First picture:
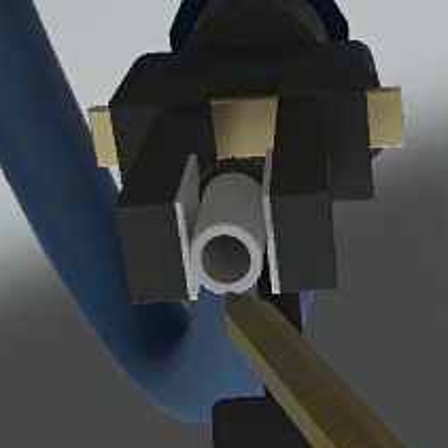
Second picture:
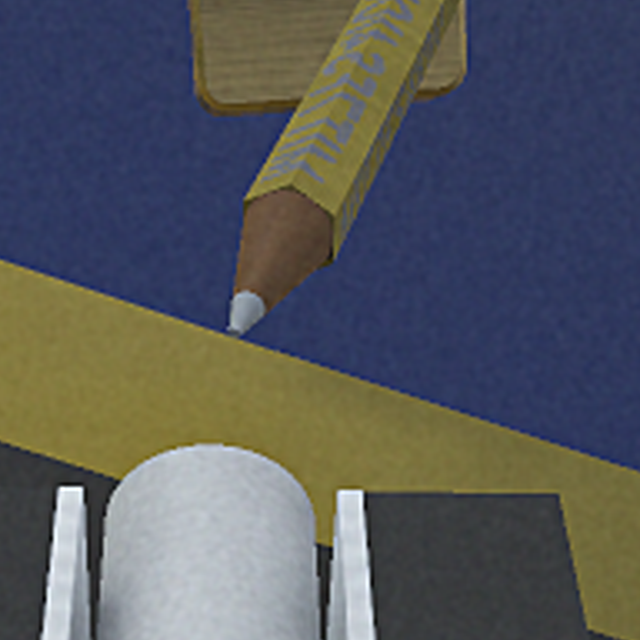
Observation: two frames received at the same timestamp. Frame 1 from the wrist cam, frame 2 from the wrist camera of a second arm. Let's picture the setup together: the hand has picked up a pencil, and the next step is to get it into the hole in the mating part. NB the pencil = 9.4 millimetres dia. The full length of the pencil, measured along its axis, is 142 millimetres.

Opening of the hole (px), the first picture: (225, 259)
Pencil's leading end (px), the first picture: (227, 293)
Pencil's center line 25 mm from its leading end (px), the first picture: (263, 336)
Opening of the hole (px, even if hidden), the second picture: (209, 524)
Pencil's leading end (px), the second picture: (234, 333)
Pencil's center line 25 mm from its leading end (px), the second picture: (313, 184)
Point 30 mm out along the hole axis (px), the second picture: (212, 285)
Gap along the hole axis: 25.5 mm
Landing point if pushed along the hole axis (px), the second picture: (234, 542)
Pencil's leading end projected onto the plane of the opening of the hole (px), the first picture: (233, 250)

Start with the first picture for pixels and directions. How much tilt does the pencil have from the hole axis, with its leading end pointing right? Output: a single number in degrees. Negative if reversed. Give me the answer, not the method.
-16

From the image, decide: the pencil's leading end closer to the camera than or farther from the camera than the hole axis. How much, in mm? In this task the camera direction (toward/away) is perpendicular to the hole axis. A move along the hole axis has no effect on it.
2.1 mm closer

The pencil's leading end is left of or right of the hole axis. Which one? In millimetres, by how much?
1.2 mm right

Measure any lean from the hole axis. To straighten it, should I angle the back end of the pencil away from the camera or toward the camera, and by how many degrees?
Away from the camera, 5 degrees

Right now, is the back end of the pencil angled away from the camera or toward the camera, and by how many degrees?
Toward the camera, 5 degrees
